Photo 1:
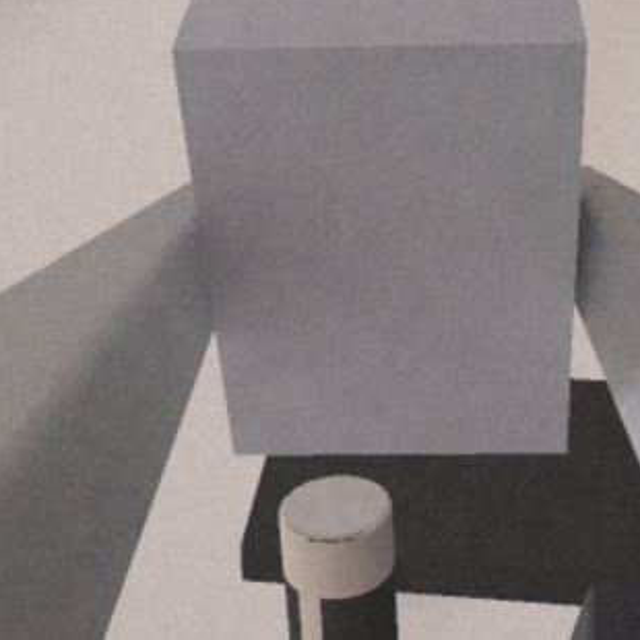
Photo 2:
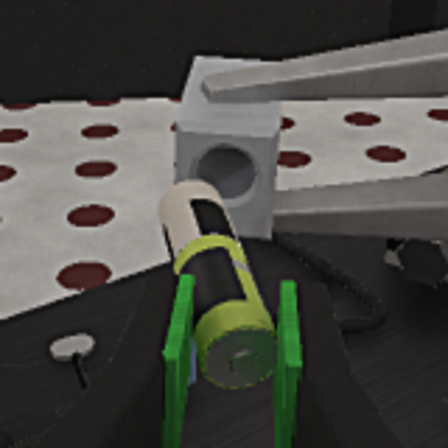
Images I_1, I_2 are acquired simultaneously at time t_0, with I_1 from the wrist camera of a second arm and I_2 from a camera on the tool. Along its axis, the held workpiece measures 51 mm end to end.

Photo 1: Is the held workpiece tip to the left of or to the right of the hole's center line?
Left
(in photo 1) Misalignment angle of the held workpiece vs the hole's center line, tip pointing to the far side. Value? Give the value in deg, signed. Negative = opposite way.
16.9
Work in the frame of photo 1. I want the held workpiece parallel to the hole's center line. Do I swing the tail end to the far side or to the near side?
Far side
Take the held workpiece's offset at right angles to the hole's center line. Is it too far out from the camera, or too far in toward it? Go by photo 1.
Too far out from the camera, 6.8 mm.
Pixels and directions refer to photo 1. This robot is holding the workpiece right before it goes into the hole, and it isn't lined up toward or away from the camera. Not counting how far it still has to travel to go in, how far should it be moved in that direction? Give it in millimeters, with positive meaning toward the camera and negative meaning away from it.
+6.8 mm
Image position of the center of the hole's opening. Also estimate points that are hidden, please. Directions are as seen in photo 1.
(378, 374)
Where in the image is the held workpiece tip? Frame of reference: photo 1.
(335, 505)
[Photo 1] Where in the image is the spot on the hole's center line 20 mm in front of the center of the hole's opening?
(385, 496)
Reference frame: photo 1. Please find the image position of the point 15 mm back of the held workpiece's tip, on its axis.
(342, 606)
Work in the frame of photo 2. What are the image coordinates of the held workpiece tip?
(189, 207)
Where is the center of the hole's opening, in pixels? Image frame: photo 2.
(225, 176)
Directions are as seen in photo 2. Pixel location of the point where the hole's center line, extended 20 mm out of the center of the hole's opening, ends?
(218, 215)
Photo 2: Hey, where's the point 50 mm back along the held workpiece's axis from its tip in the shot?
(242, 359)
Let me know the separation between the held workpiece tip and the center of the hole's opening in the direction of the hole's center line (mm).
29.0 mm
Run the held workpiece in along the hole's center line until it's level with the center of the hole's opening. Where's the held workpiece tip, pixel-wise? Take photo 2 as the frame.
(203, 150)
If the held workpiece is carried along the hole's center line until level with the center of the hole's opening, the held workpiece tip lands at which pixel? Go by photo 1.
(319, 336)
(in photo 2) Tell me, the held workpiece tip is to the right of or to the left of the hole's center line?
Left
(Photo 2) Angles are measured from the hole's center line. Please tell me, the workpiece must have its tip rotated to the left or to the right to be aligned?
To the right.
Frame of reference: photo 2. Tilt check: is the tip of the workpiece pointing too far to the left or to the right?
left
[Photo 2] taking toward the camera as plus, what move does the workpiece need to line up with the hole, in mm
-6.1 mm
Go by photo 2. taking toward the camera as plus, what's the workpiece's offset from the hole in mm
+6.1 mm
